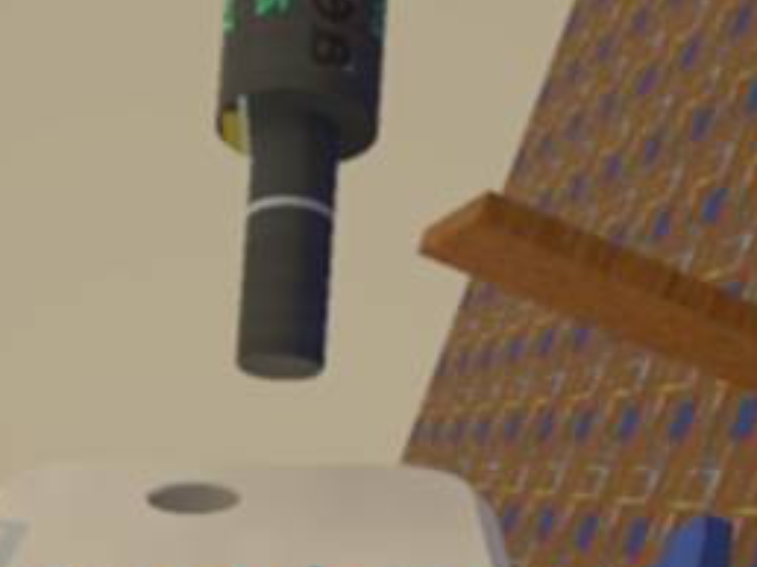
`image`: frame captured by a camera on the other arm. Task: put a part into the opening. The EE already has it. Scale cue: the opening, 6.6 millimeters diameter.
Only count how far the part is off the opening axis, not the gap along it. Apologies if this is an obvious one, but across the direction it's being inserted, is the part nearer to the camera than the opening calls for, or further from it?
nearer
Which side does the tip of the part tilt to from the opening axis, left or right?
Left
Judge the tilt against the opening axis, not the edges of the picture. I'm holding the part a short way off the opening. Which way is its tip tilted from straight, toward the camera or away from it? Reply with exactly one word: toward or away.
toward
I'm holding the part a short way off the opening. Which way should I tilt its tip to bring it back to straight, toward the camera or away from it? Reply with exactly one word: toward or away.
away
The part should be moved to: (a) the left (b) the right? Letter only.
a
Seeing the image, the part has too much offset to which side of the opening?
The right
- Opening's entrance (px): [194, 496]
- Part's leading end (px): [279, 368]
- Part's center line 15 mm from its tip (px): [294, 158]
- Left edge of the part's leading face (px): [234, 365]
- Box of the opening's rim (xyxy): [149, 481, 239, 512]
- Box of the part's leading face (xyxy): [235, 354, 324, 381]
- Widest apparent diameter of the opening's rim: 90 px
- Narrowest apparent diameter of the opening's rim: 31 px
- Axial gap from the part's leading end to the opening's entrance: 9.8 mm
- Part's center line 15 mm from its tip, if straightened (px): [280, 134]
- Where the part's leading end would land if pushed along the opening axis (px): [278, 504]
